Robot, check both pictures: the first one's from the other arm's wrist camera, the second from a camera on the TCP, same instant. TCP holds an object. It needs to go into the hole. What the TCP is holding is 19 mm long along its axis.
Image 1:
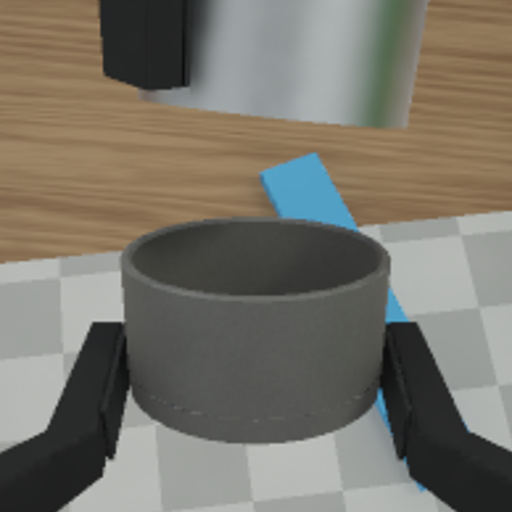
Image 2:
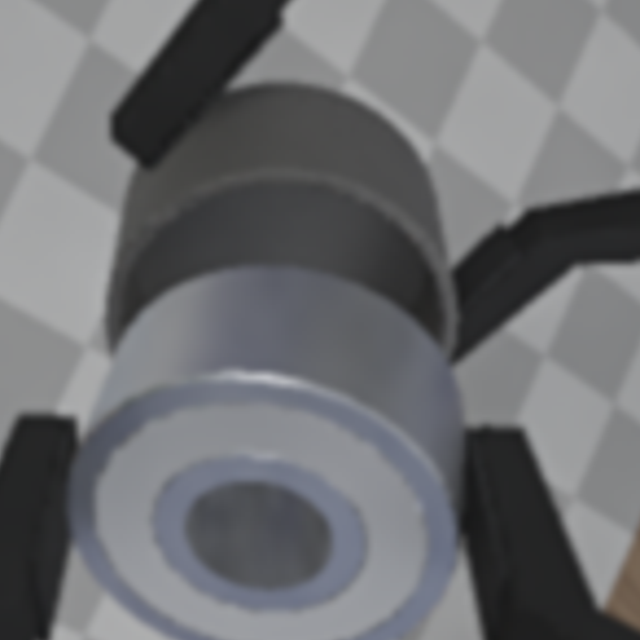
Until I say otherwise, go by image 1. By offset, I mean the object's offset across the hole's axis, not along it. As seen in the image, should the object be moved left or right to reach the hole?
Left
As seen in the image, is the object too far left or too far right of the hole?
Too far right
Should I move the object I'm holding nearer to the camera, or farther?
I should move it farther.
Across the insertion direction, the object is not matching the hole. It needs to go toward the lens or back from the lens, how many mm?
Back from the lens, 2.9 mm.
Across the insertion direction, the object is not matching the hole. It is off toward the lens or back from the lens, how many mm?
Toward the lens, 2.9 mm.
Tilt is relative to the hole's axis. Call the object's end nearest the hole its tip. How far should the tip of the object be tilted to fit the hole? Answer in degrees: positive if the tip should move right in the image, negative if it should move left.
+6°
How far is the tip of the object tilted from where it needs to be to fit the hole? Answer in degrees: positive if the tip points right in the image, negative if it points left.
-6°
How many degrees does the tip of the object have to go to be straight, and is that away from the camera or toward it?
6°, away from the camera
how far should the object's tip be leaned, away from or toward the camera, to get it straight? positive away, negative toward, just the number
+6°
